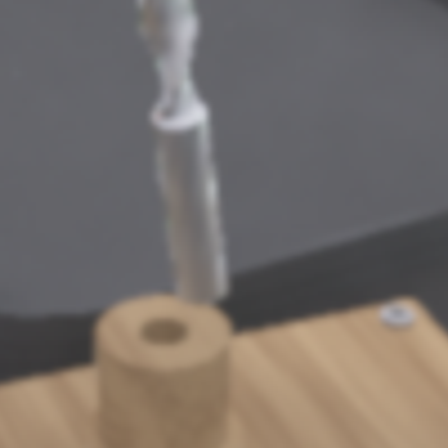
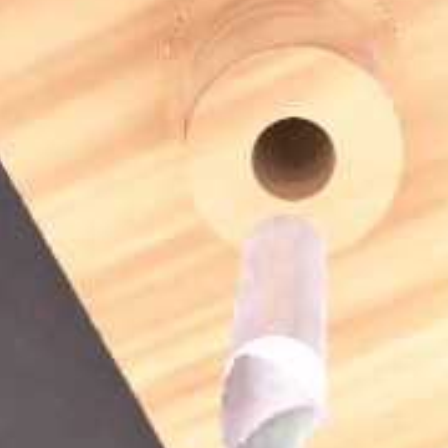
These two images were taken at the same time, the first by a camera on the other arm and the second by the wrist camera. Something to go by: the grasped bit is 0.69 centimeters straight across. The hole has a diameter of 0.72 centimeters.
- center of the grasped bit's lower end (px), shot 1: x=201, y=294
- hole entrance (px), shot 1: x=163, y=331
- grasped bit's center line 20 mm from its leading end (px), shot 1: x=185, y=168
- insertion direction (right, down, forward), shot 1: [0.02, 0.85, 0.53]
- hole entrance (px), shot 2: x=293, y=159
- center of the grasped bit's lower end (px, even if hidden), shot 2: x=284, y=253
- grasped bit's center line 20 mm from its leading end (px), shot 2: x=278, y=341
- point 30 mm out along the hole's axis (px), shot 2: x=314, y=326
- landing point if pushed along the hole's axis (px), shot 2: x=280, y=218
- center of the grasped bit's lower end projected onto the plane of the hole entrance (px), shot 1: x=201, y=336
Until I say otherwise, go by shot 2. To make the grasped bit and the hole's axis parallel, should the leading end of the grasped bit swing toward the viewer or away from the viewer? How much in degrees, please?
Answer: 7 degrees toward
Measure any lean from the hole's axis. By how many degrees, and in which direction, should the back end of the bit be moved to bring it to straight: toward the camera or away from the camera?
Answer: 7°, away from the camera
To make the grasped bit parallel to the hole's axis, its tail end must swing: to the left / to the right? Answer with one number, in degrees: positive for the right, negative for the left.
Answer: 3
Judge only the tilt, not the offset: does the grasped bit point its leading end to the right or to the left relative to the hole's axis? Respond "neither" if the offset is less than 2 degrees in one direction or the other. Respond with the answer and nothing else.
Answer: right
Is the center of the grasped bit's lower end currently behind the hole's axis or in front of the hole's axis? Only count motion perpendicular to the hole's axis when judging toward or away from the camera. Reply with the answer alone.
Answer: behind
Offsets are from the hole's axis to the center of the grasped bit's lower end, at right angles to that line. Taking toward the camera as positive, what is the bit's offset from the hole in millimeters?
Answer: -5.0 mm
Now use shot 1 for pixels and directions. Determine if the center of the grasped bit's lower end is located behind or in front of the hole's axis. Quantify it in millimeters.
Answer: 1.2 mm in front
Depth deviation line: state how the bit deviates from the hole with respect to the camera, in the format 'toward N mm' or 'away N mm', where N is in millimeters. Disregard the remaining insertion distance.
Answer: toward 1.2 mm
